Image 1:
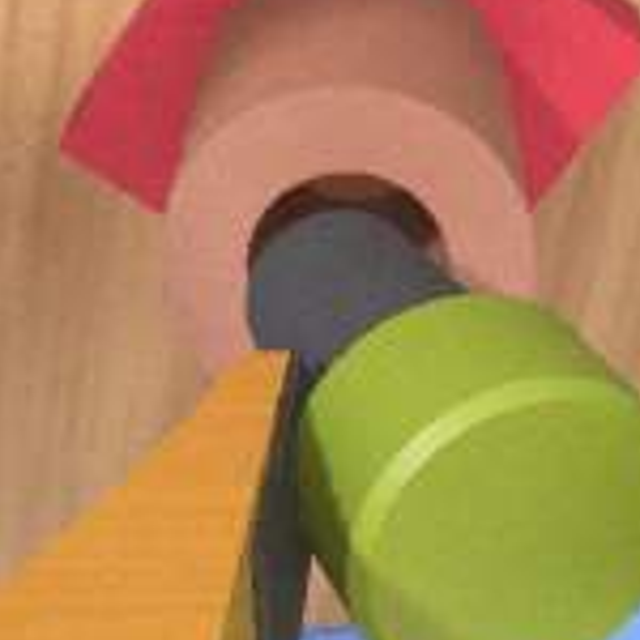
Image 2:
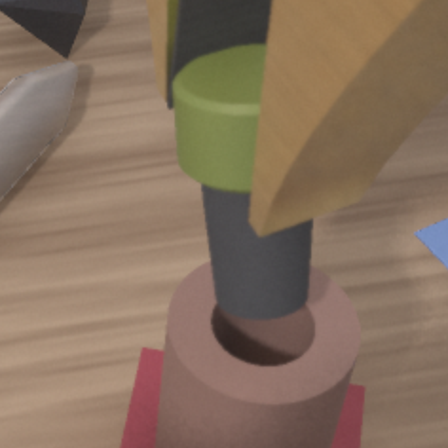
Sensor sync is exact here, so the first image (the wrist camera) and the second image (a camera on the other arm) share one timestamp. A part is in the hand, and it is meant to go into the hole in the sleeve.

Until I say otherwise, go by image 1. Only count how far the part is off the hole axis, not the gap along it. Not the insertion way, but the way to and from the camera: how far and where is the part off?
1.9 mm too close to the camera

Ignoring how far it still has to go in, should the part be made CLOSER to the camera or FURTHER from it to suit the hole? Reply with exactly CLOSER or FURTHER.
FURTHER

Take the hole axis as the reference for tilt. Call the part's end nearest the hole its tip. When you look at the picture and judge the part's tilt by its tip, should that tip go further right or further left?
The tip should go further right.

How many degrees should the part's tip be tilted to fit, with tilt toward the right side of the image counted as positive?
20°

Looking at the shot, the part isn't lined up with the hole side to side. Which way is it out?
Left

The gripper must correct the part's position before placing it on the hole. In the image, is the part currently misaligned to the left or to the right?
To the left

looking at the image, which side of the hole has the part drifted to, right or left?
left
